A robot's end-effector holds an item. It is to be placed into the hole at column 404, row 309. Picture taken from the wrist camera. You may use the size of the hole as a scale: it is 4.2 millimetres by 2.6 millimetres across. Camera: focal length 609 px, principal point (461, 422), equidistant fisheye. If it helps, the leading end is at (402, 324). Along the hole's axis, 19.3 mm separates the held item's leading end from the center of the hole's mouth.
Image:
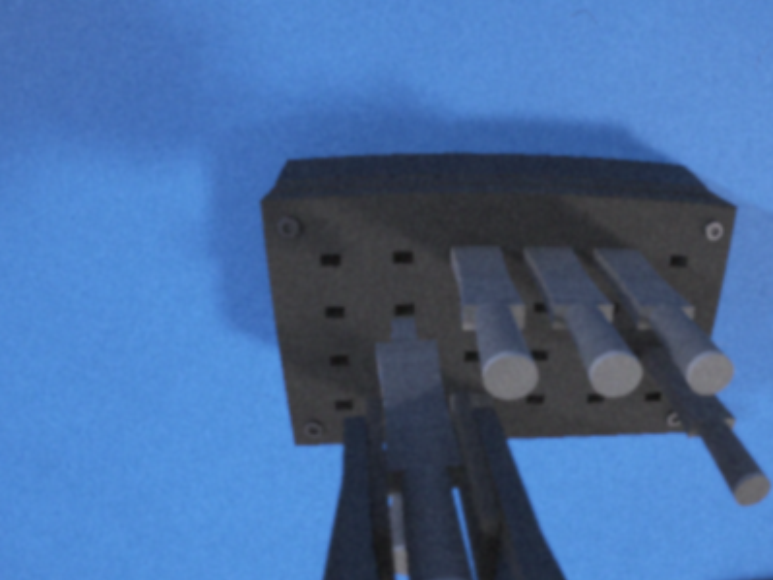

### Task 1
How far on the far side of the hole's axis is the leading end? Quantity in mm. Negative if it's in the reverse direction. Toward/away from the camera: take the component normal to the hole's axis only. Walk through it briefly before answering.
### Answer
Leading end at (402, 324), hole at (404, 309)
Gap along the axis ≈ 19.3 mm
Pushed straight in, it lands at (404, 283)
Its miss has a component of 26.6 px towards the camera
Scale that way ≈ 4.55 px/mm
Offset = 26.6 / 4.55 = 5.8 mm
So: -5.8
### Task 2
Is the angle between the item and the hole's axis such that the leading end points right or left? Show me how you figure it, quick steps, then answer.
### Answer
Leading end at (402, 324)
50 mm back along its center line: (437, 557)
If it were straight, that would be at (400, 534)
The difference has a component of 37.9 px right
At about 9.42 px/mm, that's 37.9 / 9.42 = 4.0 mm
Its back end leans asin(4.0 / 50) = 5° that way, so its leading end points left
So: Left
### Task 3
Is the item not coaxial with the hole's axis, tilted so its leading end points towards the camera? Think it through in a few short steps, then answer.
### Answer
If it were straight, the item would be seen about 25° from end-on
It's seen about 30° from end-on
Its back end leans 30 - 25 = 5° away from the camera, so its leading end points towards the camera
So: Yes
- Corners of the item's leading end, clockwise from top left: (391, 319), (413, 318), (414, 329), (392, 330)
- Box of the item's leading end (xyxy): [391, 318, 414, 330]
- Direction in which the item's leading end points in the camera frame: [-0.15, -0.63, 0.76]
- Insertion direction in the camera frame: [-0.07, -0.57, 0.82]
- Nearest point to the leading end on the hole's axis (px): (403, 354)
